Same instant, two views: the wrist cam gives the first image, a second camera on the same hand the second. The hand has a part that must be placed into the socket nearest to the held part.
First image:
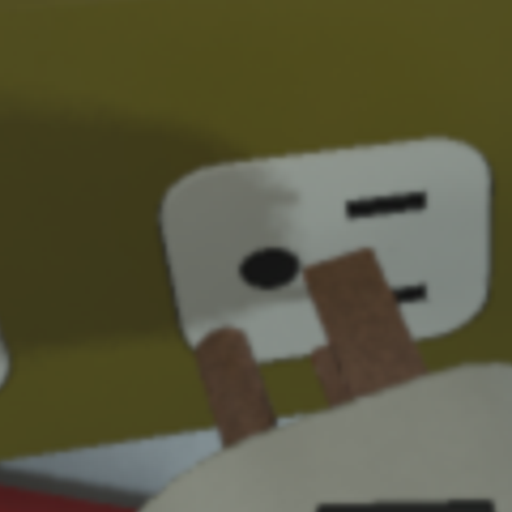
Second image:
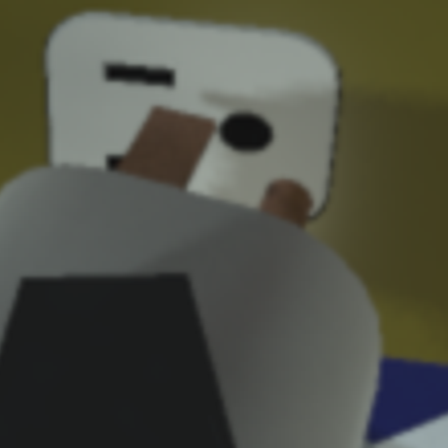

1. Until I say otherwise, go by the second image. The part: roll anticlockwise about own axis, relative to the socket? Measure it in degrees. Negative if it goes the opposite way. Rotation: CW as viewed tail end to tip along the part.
1
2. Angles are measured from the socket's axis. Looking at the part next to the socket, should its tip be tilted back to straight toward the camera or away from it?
Its tip should be tilted back toward the camera.
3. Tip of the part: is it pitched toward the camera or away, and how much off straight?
Away, 5°
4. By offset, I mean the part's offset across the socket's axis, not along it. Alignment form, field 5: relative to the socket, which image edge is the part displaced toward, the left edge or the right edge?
Right edge
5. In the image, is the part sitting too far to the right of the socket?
Yes
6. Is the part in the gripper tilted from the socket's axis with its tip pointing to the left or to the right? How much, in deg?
Right, 12°
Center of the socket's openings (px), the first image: [333, 260]
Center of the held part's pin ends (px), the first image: [284, 319]
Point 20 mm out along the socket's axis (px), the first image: [360, 443]
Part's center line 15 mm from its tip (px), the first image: [338, 465]
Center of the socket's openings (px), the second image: [189, 126]
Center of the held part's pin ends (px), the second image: [232, 180]
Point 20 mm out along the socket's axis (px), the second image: [163, 283]
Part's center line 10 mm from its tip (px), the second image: [201, 248]
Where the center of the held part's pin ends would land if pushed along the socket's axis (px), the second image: [238, 134]
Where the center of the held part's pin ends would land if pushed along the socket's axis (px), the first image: [278, 265]
